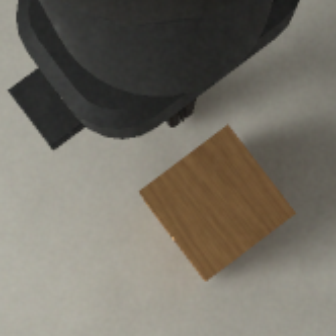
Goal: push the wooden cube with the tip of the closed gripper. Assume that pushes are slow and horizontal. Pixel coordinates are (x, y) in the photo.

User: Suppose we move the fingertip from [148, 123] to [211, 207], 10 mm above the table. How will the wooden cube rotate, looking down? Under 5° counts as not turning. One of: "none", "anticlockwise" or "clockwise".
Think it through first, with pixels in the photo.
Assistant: In the photo, it goes mostly down.
The center of mass is at [215, 207].
The push's line passes through the center of mass.
Pushing down, through the center of mass, slides it with almost no turn.
Answer: none
